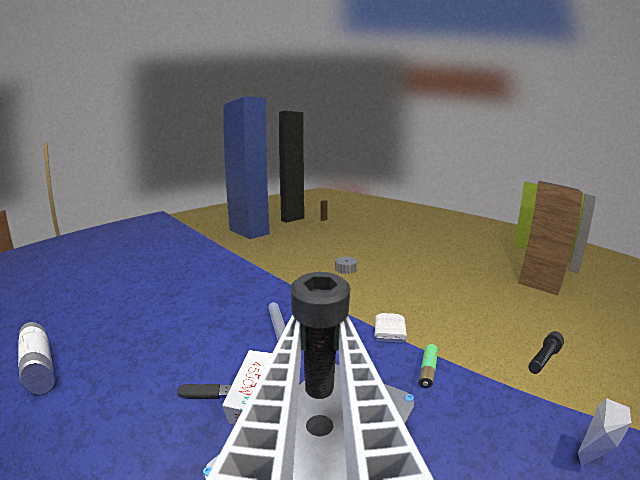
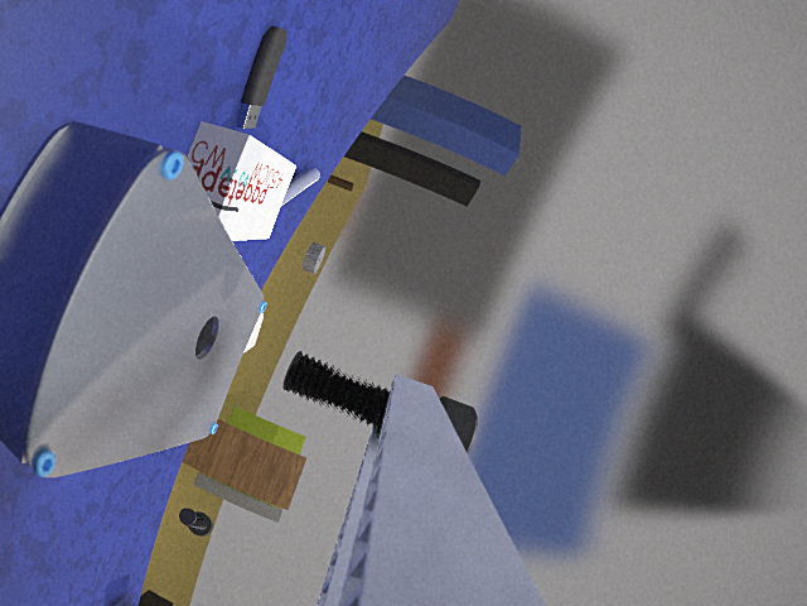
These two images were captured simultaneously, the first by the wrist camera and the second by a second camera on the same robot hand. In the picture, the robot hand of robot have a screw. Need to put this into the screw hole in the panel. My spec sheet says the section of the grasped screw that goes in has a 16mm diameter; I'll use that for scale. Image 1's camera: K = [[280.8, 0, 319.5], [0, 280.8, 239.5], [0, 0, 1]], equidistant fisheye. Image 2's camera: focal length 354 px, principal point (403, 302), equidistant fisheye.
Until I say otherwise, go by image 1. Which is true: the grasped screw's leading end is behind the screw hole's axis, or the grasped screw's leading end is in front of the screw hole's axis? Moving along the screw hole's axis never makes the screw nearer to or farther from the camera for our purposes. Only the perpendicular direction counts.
Behind
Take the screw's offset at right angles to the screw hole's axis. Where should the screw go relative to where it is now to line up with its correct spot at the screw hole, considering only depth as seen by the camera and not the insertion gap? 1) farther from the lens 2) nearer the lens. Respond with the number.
2
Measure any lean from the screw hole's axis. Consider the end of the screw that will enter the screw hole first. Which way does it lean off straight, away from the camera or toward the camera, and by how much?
Away from the camera, 3°
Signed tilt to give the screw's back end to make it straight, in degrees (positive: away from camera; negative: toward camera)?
+3°
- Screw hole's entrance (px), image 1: (319, 425)
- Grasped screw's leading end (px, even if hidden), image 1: (319, 388)
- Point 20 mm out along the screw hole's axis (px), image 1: (319, 407)
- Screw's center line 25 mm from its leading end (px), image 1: (319, 358)
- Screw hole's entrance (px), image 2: (207, 337)
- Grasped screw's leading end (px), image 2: (291, 369)
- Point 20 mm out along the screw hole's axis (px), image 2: (254, 359)
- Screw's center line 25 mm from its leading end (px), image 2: (355, 397)
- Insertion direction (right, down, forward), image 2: [-0.92, -0.37, -0.09]
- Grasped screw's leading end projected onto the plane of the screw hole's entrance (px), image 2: (211, 334)
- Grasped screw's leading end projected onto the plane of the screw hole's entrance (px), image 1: (319, 421)
